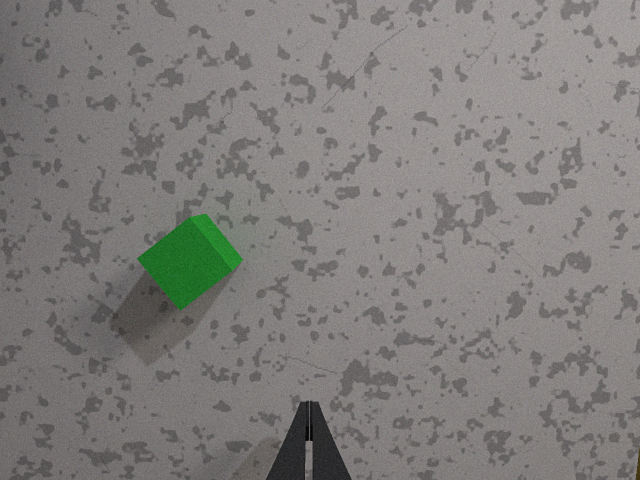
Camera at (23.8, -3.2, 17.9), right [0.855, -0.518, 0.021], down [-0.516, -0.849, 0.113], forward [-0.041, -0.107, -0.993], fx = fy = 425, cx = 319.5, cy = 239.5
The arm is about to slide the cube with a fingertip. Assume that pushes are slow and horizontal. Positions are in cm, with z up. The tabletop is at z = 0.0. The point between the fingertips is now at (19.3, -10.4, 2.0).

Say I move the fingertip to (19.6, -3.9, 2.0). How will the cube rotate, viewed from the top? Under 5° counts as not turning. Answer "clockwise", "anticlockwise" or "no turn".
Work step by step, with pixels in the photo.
The push goes from (309, 407) to (225, 265).
In the photo, it goes mostly up.
The center of mass is at (194, 259). Projected to the push's height, it's at (188, 262).
The push's line passes right of the center of mass.
Pushing up, right of the center of mass, turns it counterclockwise.
Answer: anticlockwise

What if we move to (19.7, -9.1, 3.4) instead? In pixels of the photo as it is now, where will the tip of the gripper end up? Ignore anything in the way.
(298, 392)

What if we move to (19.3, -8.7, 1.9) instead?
(286, 371)
